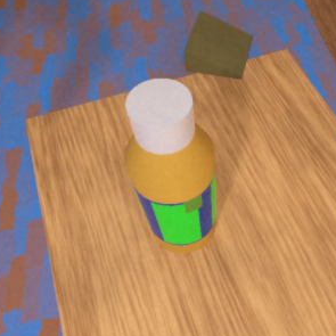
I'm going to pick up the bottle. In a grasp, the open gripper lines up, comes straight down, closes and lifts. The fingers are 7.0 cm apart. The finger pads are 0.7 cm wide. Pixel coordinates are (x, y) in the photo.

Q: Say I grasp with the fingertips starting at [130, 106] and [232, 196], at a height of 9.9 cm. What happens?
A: It's held firmly, and lifts cleanly.
